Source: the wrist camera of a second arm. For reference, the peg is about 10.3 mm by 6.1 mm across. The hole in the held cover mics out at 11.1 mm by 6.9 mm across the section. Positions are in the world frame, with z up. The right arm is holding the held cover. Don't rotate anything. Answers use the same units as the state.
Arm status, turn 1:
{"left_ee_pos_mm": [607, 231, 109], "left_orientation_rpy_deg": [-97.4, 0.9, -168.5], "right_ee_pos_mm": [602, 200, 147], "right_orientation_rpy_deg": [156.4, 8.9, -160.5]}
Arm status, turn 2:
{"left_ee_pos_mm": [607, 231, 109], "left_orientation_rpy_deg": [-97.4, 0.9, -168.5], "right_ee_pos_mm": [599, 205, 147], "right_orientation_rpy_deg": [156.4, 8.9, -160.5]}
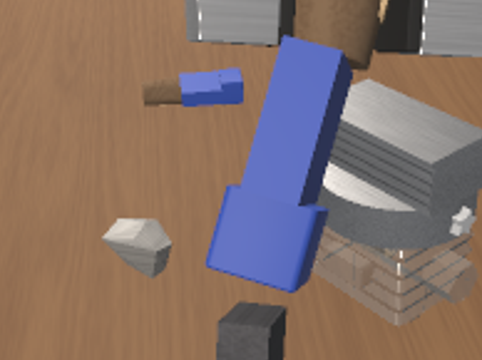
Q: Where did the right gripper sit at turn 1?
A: [602, 200, 147]
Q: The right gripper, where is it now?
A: [599, 205, 147]
